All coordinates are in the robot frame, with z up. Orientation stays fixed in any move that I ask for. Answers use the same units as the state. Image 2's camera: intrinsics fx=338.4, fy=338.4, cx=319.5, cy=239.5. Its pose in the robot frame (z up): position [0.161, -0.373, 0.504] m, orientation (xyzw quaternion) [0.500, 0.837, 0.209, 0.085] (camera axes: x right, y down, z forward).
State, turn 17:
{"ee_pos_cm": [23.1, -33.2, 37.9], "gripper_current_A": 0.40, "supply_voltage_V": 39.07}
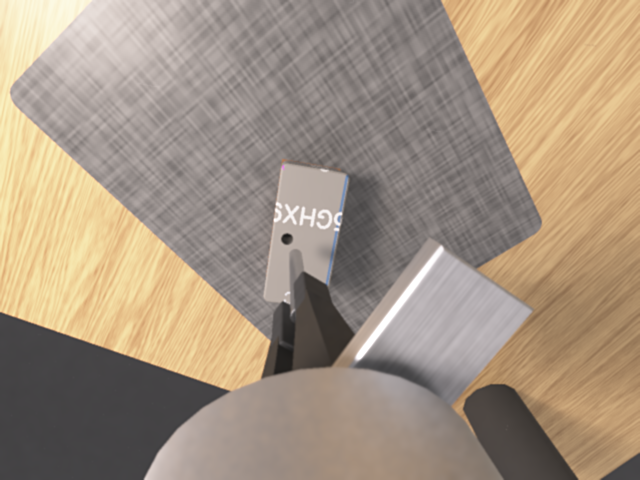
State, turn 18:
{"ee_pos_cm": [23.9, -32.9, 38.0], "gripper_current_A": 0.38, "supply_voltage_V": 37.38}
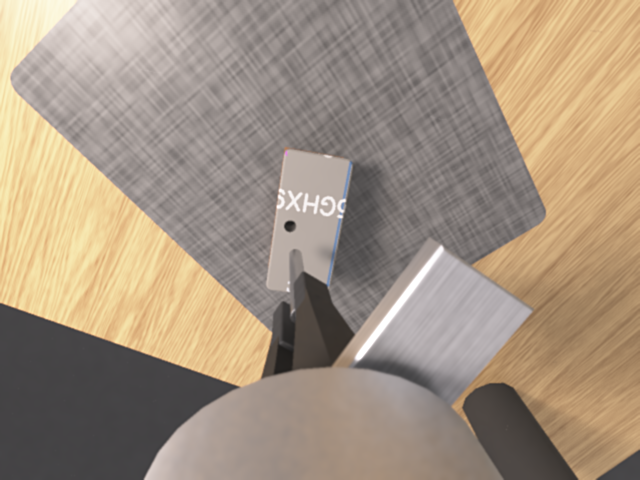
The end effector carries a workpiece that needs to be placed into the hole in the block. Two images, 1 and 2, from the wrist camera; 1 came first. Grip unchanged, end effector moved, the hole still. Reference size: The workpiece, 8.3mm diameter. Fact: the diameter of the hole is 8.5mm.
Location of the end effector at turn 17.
[23.1, -33.2, 37.9]
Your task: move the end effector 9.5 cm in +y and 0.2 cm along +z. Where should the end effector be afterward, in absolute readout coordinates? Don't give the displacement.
[23.9, -23.4, 38.2]
